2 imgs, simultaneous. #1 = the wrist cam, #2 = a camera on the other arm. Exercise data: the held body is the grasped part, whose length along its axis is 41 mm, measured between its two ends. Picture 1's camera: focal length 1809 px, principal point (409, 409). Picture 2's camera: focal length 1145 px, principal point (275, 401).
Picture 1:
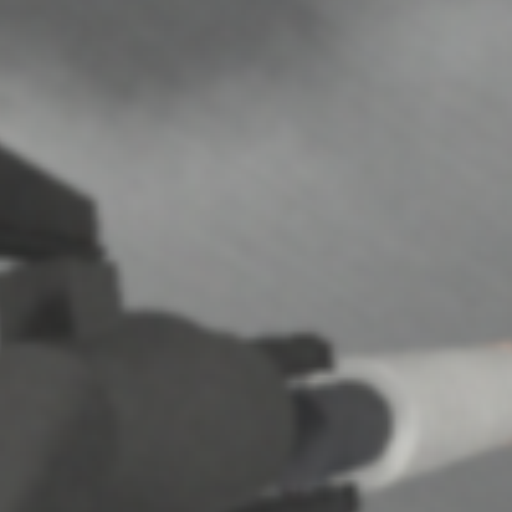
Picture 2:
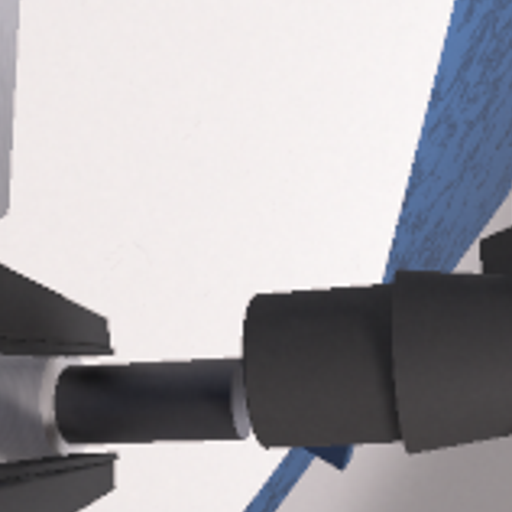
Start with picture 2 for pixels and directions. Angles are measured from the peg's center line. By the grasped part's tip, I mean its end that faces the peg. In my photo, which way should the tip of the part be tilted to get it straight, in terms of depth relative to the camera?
Away from the camera

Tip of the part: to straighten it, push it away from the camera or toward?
Away

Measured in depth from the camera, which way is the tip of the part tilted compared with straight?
Toward the camera

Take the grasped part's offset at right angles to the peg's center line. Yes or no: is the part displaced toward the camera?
Yes

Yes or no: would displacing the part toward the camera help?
No

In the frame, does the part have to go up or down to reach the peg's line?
It has to go down in the frame.

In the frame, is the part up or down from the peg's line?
It's up from the line in the frame.

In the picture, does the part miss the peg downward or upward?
It misses upward in the picture.
